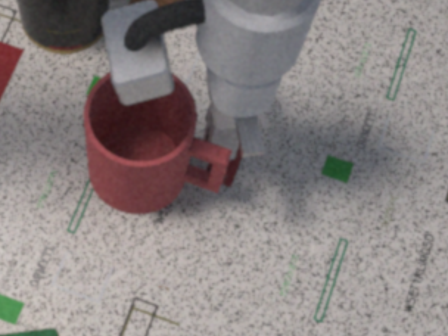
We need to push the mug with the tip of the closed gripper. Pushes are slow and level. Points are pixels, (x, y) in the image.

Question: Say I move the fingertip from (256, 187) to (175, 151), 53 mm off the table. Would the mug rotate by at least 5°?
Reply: No.
